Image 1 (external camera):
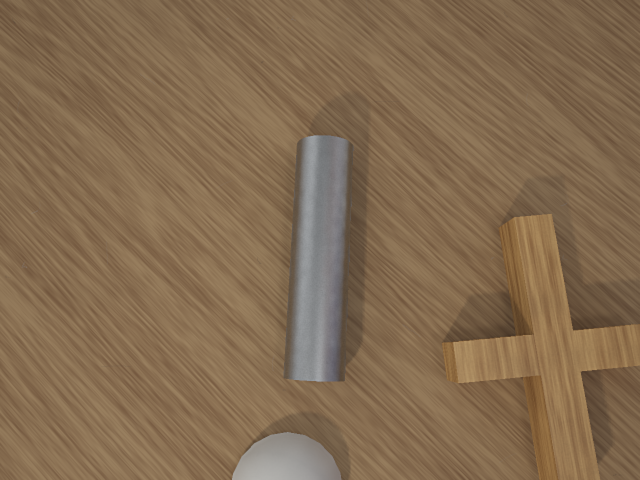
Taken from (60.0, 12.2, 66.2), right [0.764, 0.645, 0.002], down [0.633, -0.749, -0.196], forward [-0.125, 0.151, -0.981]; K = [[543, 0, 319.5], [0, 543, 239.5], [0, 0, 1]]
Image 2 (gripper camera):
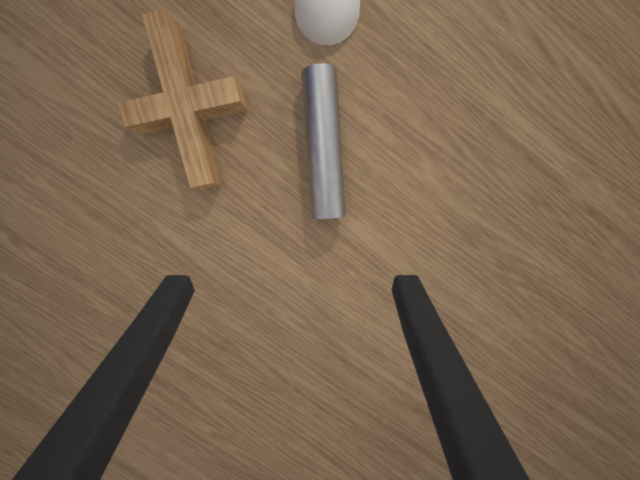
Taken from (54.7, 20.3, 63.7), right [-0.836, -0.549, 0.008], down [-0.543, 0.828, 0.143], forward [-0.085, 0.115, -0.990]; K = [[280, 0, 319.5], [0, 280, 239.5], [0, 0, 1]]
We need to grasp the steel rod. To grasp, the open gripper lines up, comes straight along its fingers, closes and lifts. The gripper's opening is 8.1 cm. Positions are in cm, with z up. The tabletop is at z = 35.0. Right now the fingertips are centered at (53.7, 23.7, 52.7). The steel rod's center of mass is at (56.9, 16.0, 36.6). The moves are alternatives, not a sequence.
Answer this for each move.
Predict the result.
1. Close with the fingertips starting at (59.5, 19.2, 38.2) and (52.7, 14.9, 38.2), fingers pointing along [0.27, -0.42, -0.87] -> It slips out of the fingers as they lift.
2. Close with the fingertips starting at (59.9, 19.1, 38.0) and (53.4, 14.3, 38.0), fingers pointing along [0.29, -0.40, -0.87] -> It slips out of the fingers as they lift.
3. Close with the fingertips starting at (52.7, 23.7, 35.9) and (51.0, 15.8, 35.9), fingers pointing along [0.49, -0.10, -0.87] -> It slips out as the fingers close.
